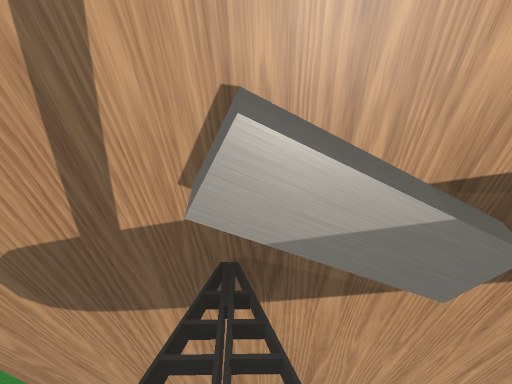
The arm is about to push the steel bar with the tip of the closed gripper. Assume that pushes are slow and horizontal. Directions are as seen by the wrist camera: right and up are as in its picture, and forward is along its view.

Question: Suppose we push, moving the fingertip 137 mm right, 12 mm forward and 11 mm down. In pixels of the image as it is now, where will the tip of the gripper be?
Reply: (492, 283)

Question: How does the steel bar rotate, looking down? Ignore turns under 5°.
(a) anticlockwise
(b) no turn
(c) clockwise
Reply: b

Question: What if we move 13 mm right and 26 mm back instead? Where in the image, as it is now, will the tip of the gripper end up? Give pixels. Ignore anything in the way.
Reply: (257, 288)
